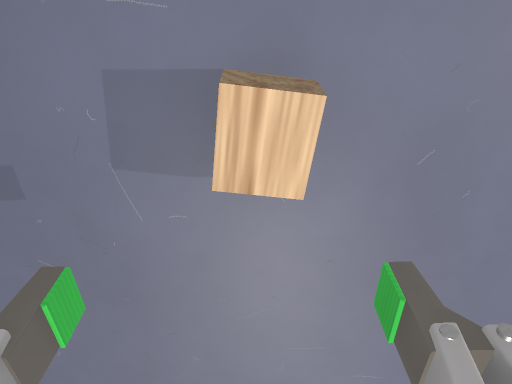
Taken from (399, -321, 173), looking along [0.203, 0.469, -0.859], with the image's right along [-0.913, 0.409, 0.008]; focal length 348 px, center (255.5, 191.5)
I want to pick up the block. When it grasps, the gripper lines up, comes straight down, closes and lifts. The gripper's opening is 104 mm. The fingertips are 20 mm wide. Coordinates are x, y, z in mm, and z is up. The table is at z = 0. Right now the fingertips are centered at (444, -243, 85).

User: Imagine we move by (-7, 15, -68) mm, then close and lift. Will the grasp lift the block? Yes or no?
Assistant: No

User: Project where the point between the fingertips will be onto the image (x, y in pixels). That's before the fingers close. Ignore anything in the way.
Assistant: (261, 205)
